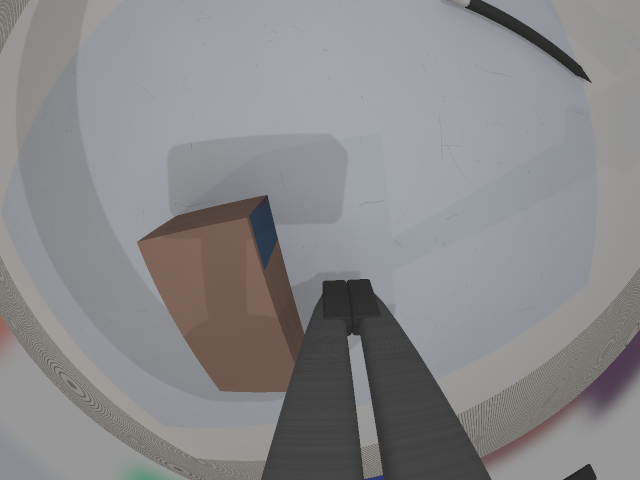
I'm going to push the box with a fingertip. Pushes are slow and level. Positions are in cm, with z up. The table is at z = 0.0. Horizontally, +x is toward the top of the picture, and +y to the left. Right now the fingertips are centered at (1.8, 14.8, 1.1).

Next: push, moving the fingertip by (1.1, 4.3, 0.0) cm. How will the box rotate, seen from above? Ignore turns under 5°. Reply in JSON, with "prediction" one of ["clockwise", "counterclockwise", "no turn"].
{"prediction": "counterclockwise"}

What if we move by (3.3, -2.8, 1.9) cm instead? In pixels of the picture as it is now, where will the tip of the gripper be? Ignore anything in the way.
(435, 236)
